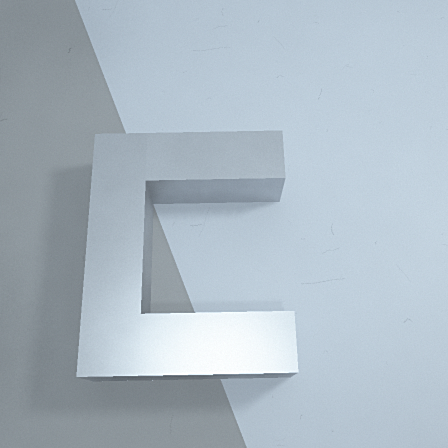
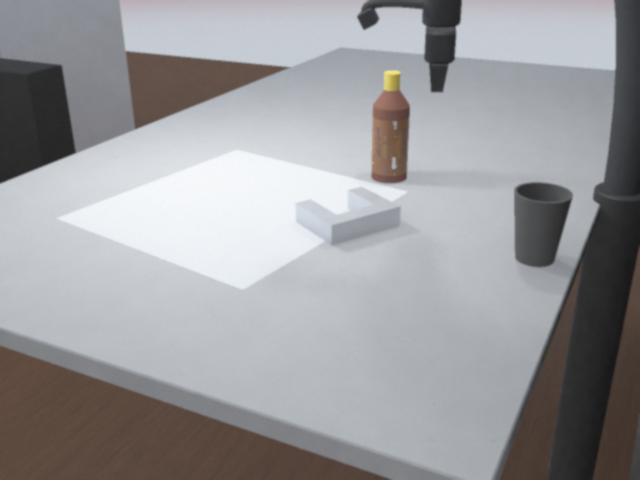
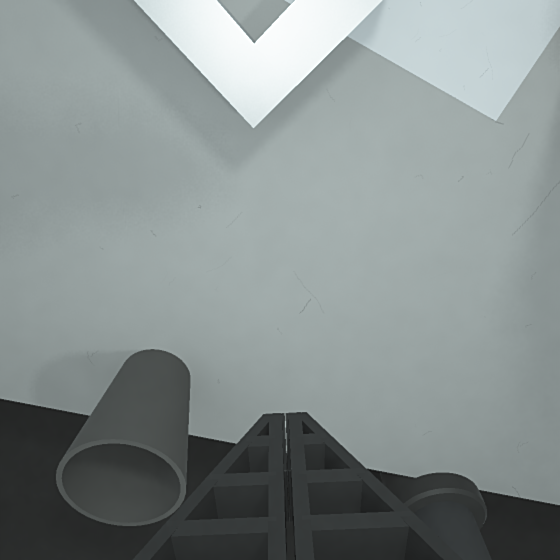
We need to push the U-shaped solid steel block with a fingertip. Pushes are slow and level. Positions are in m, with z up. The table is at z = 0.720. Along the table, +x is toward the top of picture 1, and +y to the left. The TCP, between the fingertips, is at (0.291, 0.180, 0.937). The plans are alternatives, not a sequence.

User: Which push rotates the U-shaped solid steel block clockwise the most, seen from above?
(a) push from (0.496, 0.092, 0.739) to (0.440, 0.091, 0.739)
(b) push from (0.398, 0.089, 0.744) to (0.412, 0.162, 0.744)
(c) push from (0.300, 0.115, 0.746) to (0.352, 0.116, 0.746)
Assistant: (a)

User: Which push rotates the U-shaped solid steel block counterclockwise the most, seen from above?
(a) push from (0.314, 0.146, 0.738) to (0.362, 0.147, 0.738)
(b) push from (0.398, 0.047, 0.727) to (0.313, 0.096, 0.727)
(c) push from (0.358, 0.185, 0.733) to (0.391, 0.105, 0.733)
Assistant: (c)

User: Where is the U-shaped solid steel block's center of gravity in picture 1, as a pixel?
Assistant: (172, 253)

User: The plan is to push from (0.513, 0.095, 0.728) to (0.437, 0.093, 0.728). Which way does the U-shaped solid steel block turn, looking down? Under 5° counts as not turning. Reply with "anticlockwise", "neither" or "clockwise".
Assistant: clockwise

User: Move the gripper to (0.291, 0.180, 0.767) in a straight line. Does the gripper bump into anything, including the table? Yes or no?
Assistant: No

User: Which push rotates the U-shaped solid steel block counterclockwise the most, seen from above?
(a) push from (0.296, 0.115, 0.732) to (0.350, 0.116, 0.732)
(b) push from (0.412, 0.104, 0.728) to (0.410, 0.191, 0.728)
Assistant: (b)
